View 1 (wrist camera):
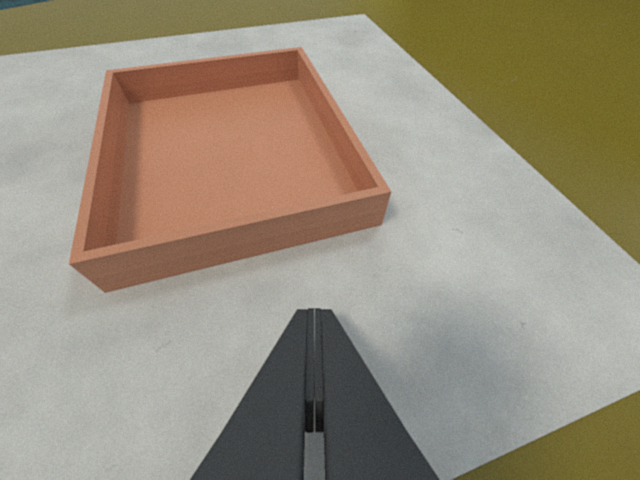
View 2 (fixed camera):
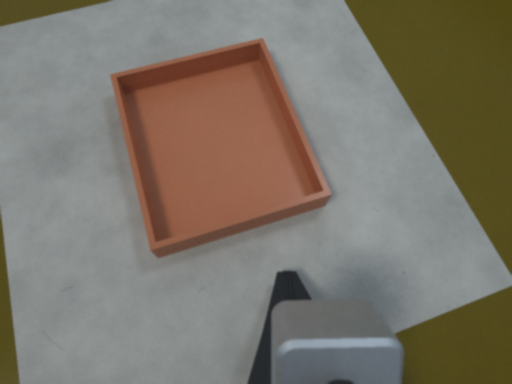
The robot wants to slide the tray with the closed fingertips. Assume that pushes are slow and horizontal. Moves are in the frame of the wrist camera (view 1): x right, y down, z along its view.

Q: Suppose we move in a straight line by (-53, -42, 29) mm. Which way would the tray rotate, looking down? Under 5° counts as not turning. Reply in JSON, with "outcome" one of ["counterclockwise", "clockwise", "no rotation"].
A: {"outcome": "clockwise"}

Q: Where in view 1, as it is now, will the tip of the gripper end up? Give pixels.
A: (196, 206)
